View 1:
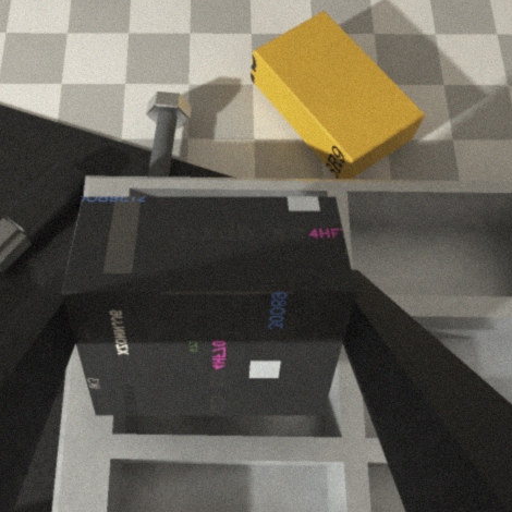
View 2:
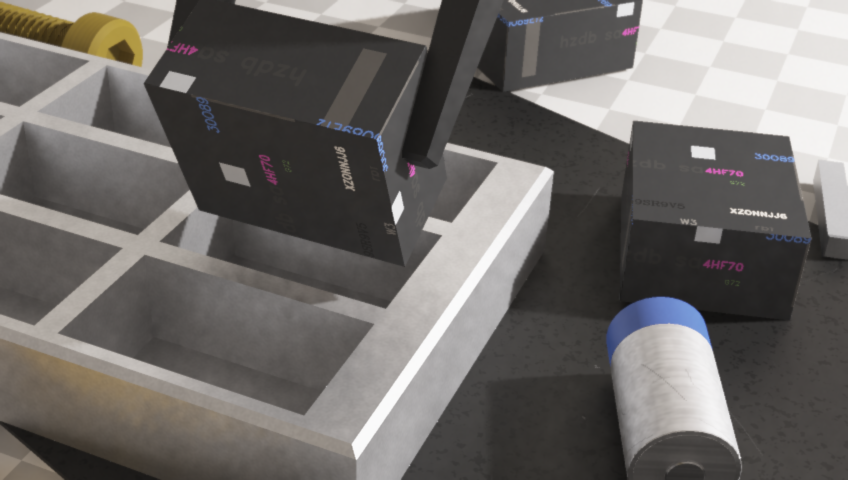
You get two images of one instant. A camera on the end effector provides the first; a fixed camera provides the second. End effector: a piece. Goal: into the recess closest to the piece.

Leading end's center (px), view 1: (209, 368)
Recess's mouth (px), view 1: (227, 372)
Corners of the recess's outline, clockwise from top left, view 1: (120, 312), (334, 315), (342, 437), (112, 434)
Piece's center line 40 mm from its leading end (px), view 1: (209, 267)
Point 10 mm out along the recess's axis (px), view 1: (228, 365)
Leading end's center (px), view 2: (322, 194)
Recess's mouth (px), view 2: (302, 238)
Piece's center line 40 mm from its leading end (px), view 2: (291, 89)
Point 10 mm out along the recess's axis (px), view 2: (301, 206)
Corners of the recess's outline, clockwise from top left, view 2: (159, 241), (230, 177), (442, 235), (386, 308)
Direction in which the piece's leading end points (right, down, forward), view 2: [0.11, 0.57, 0.81]
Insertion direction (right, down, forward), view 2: [-0.04, 0.82, 0.56]
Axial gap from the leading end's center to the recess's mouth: 14.1 mm
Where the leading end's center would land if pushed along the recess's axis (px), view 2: (322, 240)
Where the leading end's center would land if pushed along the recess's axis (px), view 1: (209, 377)
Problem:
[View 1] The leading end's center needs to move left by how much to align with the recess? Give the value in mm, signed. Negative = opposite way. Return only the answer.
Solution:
-5.2
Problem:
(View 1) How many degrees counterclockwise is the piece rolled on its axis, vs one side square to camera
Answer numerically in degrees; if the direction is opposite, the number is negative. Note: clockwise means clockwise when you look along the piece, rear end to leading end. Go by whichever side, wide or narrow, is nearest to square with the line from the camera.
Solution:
0
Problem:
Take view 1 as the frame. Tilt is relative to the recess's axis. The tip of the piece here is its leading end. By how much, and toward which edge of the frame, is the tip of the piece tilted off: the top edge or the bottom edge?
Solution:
22° toward the bottom edge
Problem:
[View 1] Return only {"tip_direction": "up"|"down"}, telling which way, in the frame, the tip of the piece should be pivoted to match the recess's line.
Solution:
{"tip_direction": "up"}
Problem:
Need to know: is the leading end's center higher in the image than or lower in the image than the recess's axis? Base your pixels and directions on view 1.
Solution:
Lower
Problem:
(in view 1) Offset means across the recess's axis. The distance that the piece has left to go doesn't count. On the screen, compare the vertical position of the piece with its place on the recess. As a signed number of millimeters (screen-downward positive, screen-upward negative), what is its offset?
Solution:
+1.5 mm
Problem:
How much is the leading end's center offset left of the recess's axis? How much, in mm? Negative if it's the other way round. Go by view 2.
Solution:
-5.3
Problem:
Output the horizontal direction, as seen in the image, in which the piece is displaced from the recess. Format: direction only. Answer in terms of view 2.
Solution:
right
